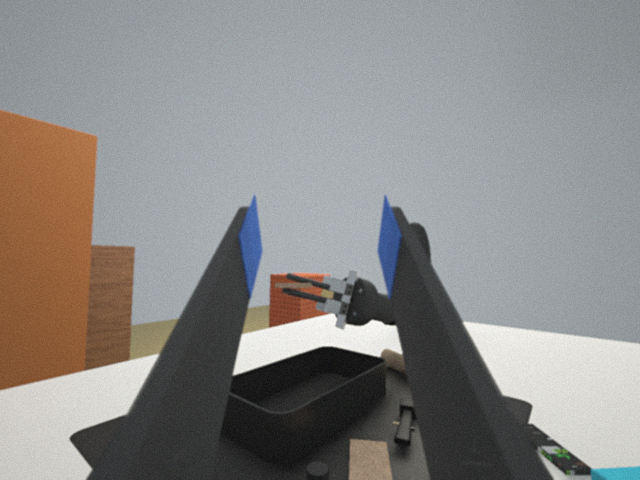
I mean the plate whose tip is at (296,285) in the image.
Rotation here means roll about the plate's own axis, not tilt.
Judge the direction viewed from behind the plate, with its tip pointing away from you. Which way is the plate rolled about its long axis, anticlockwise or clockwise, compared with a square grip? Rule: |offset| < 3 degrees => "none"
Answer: Clockwise
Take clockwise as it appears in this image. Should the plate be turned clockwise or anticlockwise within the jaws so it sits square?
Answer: Clockwise
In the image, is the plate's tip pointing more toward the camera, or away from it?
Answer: Toward
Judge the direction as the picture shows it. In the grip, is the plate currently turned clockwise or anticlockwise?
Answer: Anticlockwise
